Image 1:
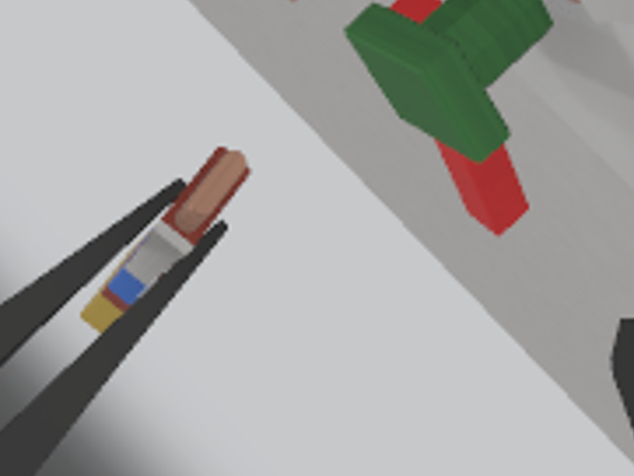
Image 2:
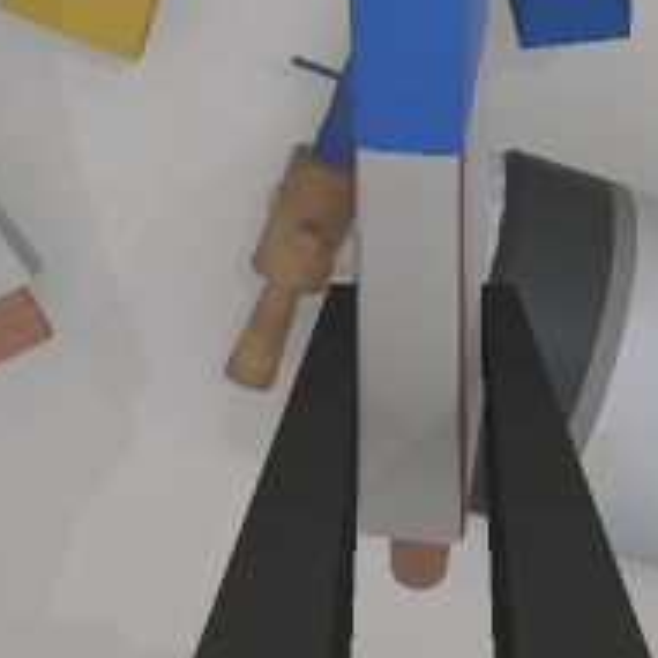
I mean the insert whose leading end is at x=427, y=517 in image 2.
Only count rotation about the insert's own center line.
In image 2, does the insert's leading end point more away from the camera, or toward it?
away
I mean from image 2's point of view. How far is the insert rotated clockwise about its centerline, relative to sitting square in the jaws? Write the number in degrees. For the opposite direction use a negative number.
8
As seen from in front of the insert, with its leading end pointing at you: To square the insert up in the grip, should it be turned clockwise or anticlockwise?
clockwise
